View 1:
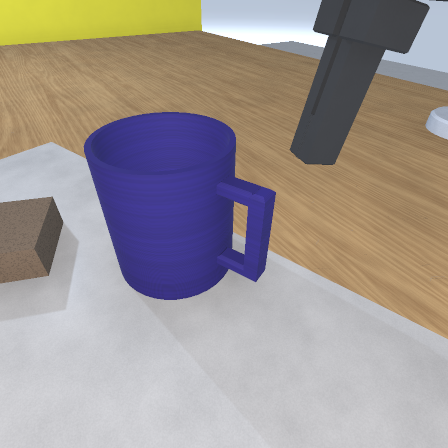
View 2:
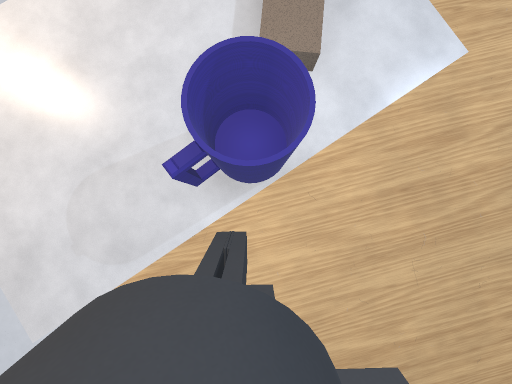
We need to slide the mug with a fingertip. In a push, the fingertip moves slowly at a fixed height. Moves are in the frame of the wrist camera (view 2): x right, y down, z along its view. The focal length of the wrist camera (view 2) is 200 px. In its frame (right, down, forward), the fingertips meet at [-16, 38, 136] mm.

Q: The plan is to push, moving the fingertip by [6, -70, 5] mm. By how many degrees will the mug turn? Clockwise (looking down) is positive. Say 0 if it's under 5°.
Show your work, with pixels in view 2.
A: The push goes from [232, 246] to [241, 145].
In view 2, it goes mostly up.
The center of mass is at [244, 135]. Projected to the push's height, it's at [242, 120].
The push's line passes through the center of mass.
Pushing up, through the center of mass, slides it with almost no turn.
Answer: 0

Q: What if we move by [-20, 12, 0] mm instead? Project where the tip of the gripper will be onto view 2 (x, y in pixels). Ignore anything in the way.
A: [202, 264]

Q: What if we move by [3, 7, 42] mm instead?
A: [240, 241]

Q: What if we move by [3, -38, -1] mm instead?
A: [236, 191]

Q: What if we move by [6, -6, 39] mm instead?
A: [245, 228]

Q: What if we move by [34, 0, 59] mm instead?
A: [274, 230]

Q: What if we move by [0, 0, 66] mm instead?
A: [240, 229]

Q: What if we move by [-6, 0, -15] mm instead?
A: [219, 253]
